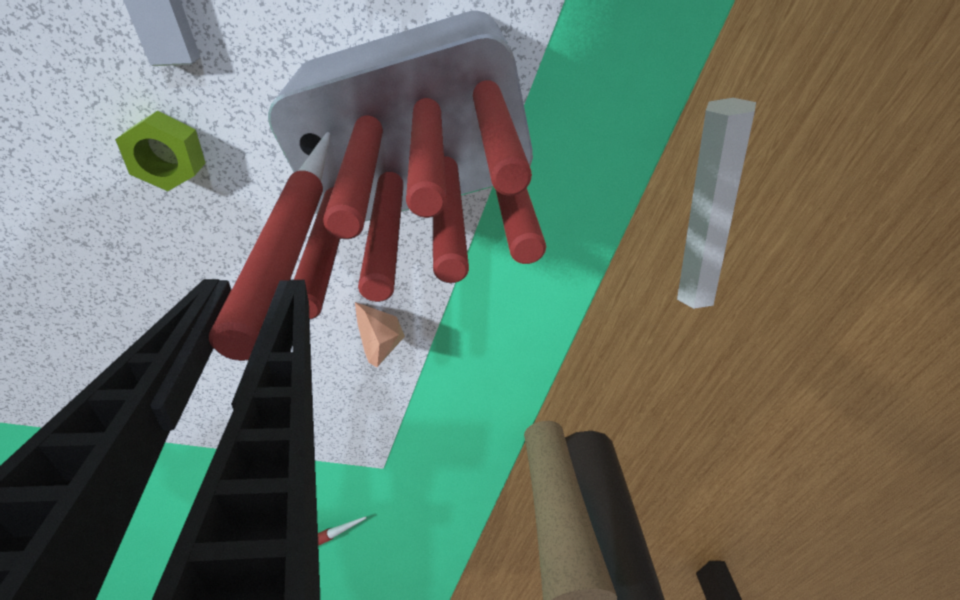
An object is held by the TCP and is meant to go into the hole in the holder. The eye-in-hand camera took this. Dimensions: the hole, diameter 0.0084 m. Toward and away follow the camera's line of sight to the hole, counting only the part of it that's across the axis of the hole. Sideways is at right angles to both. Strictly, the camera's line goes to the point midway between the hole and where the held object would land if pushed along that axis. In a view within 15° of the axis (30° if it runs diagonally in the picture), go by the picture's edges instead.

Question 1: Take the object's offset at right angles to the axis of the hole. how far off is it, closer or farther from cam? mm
closer, 6.4 mm
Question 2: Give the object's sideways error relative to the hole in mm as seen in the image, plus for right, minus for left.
+3.2 mm
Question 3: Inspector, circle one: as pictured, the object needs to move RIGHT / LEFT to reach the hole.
Left
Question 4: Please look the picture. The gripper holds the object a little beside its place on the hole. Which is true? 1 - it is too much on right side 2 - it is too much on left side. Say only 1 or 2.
1
